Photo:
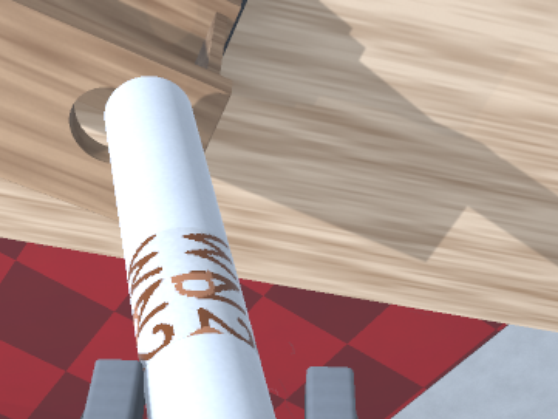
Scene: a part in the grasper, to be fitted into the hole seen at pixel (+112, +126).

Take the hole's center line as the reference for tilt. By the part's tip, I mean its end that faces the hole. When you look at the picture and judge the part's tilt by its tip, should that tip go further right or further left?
The tip should go further right.
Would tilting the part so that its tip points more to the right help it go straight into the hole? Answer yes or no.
yes
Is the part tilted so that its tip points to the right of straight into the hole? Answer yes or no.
no
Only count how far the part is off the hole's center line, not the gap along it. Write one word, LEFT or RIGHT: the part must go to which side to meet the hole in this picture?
LEFT
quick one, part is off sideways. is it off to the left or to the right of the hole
to the right
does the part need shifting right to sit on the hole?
no
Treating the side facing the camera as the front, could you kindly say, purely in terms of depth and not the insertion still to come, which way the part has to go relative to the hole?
Toward the back
